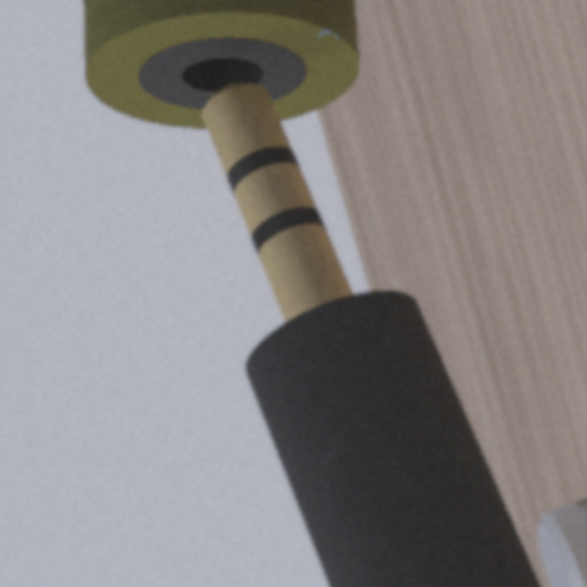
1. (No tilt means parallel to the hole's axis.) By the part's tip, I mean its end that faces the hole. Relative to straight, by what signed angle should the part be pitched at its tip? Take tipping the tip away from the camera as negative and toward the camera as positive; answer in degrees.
+7°

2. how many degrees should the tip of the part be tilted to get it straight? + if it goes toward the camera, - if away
+7°

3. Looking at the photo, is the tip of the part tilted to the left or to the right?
To the left.

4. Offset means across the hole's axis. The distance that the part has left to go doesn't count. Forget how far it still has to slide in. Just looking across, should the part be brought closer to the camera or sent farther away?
farther away
